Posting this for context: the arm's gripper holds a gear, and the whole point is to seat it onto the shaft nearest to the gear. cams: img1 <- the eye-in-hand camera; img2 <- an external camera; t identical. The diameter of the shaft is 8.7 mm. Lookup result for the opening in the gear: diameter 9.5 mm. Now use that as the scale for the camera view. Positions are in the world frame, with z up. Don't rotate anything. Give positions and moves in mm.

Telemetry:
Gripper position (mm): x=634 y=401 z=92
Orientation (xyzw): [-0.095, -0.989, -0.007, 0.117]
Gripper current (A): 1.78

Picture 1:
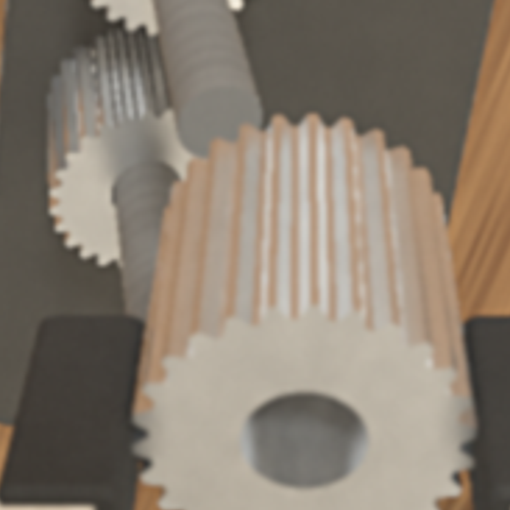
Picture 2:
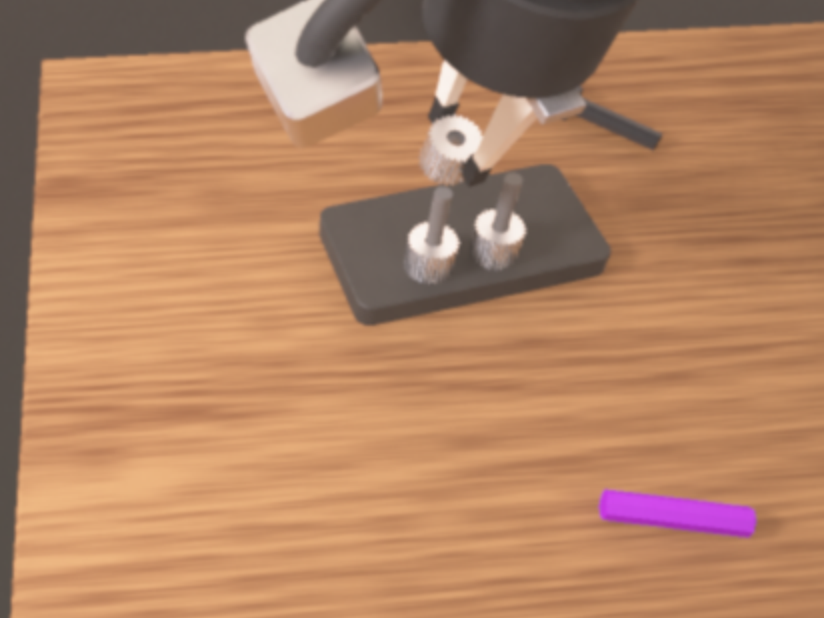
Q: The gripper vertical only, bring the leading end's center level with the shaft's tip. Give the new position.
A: x=634 y=401 z=78
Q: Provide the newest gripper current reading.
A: 1.78 A
